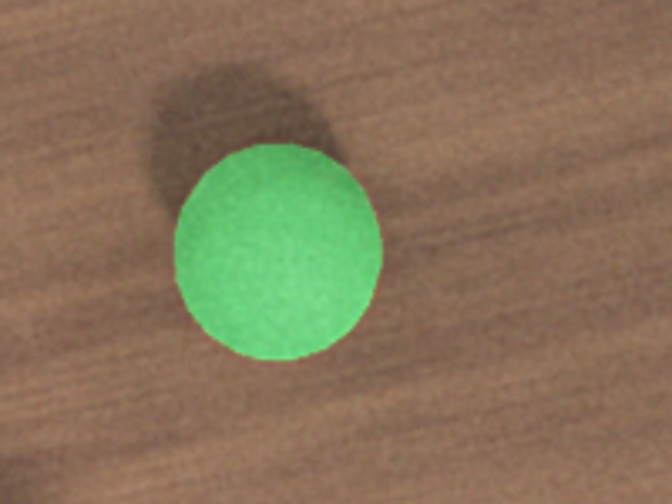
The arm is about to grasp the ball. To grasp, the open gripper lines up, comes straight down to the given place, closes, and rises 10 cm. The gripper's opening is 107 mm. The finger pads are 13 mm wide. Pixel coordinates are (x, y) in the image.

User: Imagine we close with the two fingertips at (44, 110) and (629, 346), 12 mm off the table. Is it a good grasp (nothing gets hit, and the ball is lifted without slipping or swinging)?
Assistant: Yes
